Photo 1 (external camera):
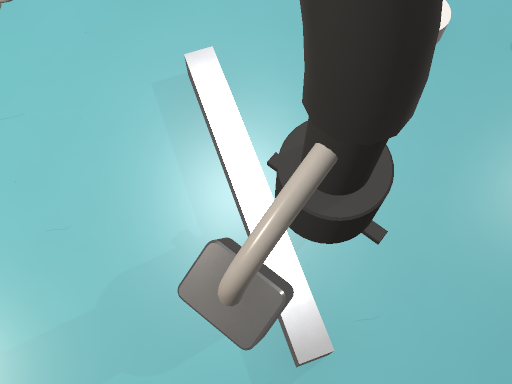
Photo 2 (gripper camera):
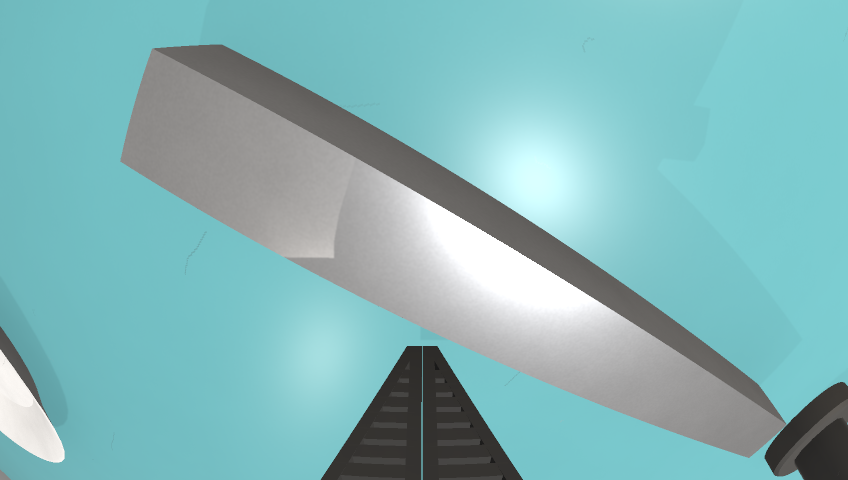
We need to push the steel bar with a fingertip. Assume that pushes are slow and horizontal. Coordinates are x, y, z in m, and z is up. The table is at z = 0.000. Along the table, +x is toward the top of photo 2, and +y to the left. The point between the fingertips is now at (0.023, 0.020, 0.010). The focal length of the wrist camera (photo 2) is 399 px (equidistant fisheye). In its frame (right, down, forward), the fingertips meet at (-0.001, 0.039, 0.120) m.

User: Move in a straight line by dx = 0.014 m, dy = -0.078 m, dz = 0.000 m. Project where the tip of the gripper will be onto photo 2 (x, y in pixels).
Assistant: (658, 320)

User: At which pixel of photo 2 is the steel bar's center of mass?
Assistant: (609, 339)

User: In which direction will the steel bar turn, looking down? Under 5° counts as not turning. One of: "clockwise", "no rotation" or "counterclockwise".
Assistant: no rotation

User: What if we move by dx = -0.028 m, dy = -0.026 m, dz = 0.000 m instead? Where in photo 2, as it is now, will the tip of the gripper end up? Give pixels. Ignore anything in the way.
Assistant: (494, 417)

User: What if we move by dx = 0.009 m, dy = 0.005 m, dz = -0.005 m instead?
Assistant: (406, 332)

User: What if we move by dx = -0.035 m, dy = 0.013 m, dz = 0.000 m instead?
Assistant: (388, 429)
